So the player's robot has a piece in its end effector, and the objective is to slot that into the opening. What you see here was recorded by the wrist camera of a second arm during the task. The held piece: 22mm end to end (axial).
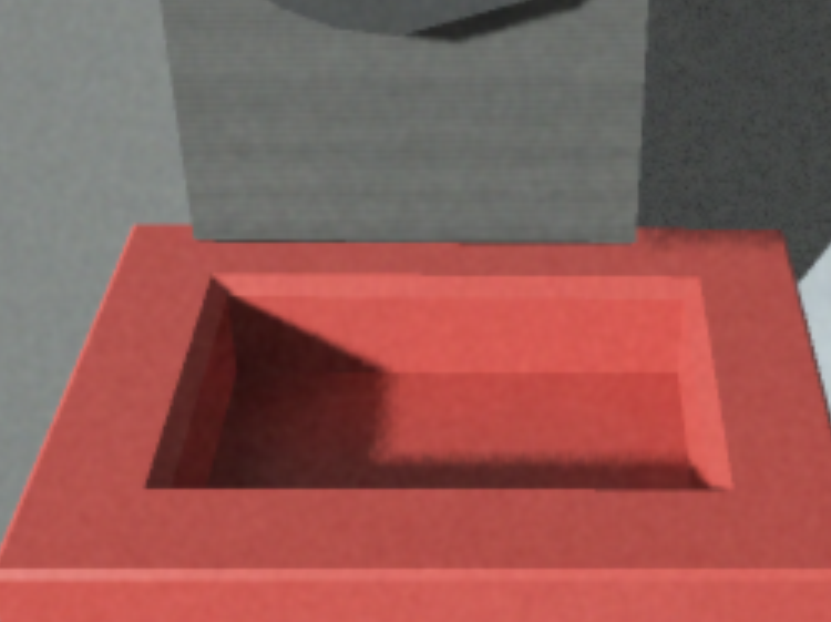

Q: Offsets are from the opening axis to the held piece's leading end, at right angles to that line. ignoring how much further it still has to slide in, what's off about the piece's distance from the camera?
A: it's too close
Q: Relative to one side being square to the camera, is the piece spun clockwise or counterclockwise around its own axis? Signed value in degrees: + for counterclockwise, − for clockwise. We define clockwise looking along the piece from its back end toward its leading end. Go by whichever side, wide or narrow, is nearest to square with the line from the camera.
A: -5
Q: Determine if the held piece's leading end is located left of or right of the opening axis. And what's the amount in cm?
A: left, 0.1 cm
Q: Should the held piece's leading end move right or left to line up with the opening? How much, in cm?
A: right, 0.1 cm
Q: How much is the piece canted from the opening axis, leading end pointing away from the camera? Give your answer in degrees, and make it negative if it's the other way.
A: 0
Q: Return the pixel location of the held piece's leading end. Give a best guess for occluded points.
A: (422, 190)
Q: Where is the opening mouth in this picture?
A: (449, 372)
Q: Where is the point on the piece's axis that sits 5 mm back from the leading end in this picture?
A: (419, 104)
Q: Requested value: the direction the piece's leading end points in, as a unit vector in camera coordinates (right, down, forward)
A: [-0.02, 0.82, 0.58]
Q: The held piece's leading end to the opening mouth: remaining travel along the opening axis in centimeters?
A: 1.4 cm
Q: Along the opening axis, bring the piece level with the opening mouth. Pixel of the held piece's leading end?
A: (431, 404)
